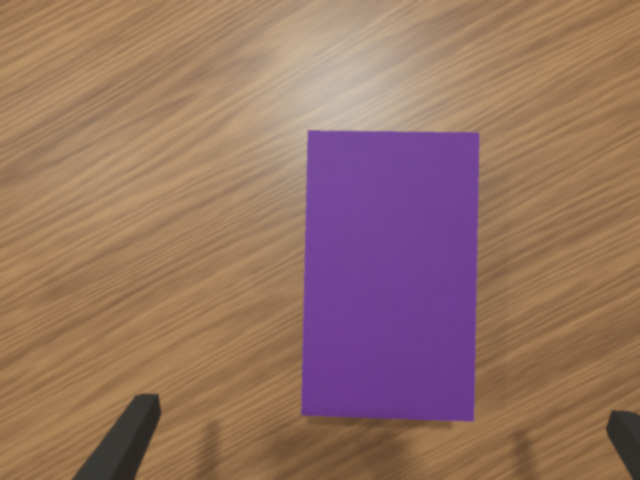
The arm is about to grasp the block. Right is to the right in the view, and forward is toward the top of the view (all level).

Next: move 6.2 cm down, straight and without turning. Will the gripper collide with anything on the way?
No

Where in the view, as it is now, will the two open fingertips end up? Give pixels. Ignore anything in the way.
[223, 347] and [511, 356]

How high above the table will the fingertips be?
1.3 cm
